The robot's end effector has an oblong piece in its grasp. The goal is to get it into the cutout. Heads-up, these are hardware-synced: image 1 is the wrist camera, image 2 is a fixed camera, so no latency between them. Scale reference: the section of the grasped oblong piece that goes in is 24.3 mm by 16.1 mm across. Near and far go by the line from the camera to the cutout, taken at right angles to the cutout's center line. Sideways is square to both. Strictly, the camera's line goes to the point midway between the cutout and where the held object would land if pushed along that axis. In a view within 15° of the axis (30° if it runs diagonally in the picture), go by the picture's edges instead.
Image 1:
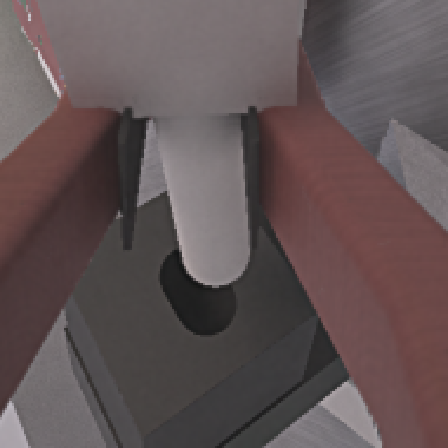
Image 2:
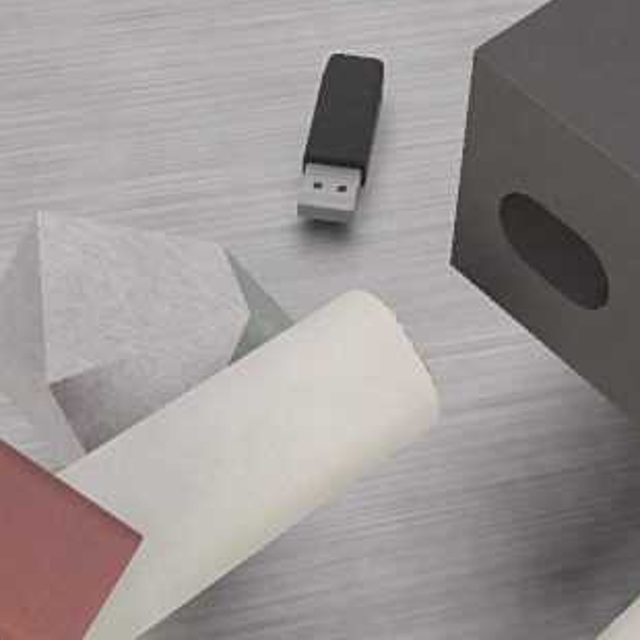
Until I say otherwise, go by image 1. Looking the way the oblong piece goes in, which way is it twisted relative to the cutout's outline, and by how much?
Clockwise, 33°

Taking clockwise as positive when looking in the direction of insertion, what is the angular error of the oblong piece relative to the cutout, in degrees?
33°

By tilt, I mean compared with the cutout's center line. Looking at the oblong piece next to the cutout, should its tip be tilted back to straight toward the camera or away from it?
Its tip should be tilted back toward the camera.

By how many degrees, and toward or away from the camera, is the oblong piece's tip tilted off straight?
3 degrees, away from the camera.

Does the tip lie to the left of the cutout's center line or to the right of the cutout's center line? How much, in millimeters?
Right, 4 mm

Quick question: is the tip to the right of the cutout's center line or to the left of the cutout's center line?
Right

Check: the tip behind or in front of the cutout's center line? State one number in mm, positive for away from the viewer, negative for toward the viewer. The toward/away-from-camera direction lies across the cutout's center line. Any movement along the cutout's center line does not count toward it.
-1
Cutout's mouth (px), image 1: (197, 288)
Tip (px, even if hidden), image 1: (215, 234)
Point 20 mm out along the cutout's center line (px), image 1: (199, 253)
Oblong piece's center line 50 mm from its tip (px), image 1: (200, 123)
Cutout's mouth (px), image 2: (553, 250)
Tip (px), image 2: (394, 355)
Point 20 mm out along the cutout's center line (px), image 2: (465, 317)
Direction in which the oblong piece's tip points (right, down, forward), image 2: [0.69, -0.41, 0.60]
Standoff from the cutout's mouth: 32 mm
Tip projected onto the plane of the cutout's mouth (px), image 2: (537, 249)
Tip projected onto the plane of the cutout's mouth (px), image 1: (212, 294)

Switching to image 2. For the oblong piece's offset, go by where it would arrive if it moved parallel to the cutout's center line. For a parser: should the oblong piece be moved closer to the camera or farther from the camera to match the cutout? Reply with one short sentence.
It should be moved closer to the camera.

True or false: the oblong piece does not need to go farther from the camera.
True
